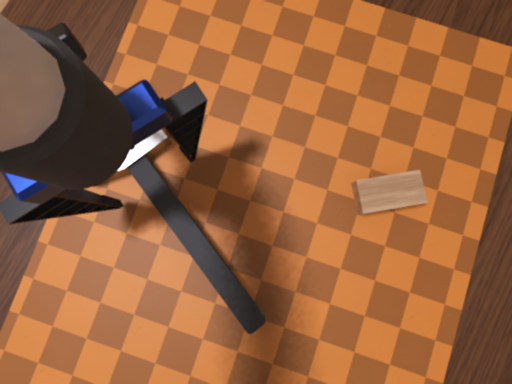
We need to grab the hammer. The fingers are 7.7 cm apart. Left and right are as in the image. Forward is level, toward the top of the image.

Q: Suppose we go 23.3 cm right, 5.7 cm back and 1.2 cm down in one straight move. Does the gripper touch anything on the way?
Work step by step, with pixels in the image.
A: Path of the gripper's tip: (155, 181) to (390, 239)
Height above the table: 1.4 cm to 0.2 cm
After 3.9 cm, a finger hits the hammer at (157, 209).
Answer: Yes
